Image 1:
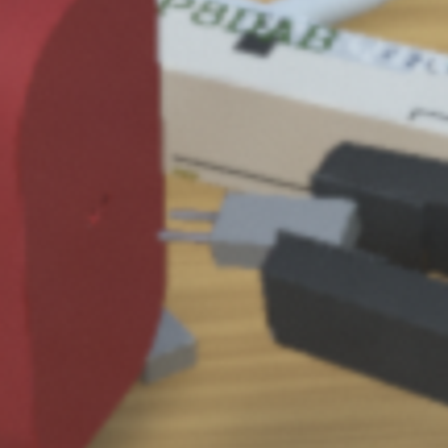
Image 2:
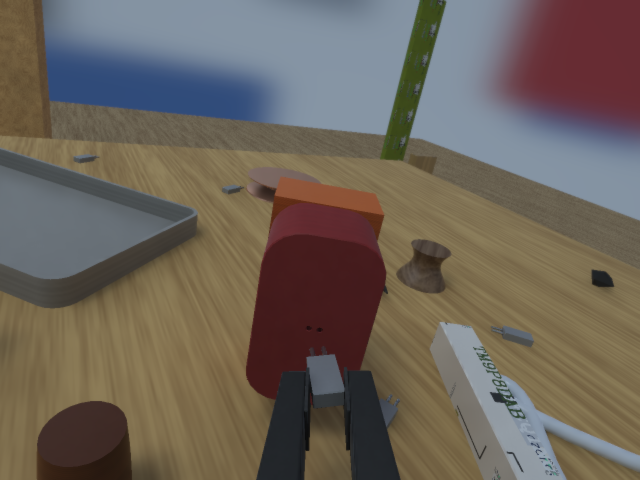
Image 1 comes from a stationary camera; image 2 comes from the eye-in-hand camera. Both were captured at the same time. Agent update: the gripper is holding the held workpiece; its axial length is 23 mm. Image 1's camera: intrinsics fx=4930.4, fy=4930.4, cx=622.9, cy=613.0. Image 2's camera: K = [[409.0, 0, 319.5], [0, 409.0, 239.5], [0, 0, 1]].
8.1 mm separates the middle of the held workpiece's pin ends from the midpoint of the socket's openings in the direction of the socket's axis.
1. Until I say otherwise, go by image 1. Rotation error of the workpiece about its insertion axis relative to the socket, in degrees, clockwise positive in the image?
-11.7
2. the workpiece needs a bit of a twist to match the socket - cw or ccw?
cw
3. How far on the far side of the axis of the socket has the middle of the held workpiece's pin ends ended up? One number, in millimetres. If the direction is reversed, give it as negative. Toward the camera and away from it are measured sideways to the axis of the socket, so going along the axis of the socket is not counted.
1.5
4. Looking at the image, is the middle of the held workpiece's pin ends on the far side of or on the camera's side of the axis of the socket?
far side
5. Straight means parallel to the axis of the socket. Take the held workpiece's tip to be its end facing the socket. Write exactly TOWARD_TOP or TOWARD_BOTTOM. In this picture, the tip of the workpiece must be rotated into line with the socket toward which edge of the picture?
TOWARD_TOP
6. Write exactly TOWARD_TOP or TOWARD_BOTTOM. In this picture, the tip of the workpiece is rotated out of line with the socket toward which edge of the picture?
TOWARD_BOTTOM
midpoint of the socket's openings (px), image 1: (99, 209)
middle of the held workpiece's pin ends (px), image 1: (166, 224)
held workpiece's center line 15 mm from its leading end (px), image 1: (285, 233)
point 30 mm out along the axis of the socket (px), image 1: (331, 269)
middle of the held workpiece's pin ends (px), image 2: (317, 348)
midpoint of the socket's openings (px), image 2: (314, 329)
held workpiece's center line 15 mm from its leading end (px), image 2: (324, 380)
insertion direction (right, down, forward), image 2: [0.00, -0.41, 0.91]
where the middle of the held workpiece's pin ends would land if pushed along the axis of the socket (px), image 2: (317, 332)
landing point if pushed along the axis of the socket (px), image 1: (104, 208)
